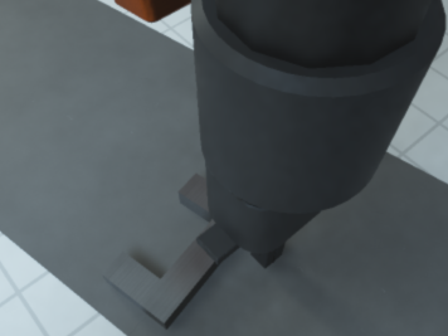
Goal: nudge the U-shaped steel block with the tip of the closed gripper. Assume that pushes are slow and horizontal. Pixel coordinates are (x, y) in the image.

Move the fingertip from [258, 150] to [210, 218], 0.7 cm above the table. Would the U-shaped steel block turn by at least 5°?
No
